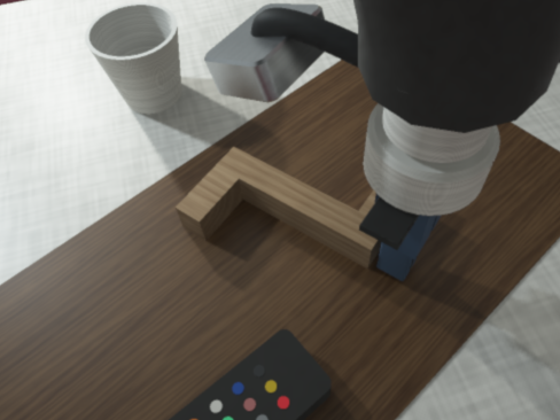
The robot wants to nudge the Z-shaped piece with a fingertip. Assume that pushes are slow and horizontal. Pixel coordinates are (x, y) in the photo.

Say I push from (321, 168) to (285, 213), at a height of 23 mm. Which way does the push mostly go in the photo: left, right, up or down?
down

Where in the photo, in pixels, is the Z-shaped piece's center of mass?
(297, 204)

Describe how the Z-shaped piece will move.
It slides along with almost no turn.
